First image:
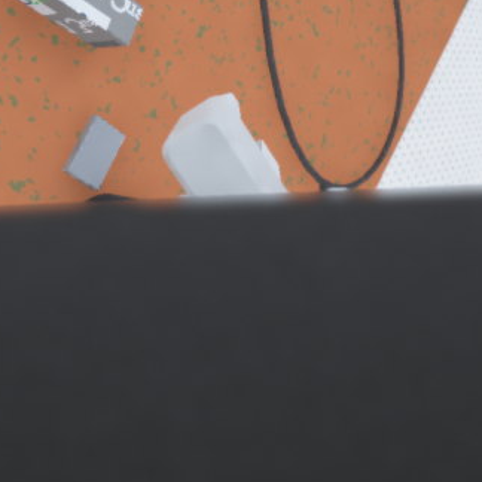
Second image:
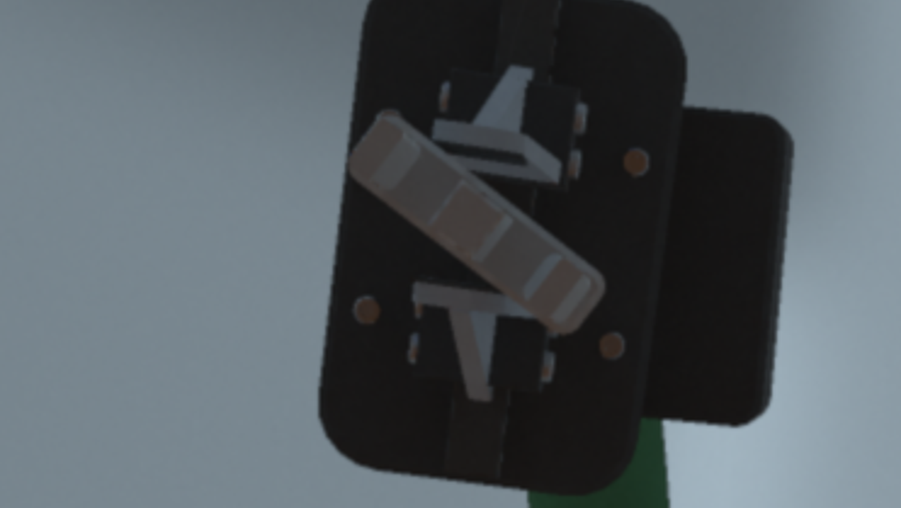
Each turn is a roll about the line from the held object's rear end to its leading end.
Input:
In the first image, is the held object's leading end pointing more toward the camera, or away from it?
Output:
Away
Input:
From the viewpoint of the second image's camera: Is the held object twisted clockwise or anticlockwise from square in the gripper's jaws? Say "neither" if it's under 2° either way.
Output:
Clockwise
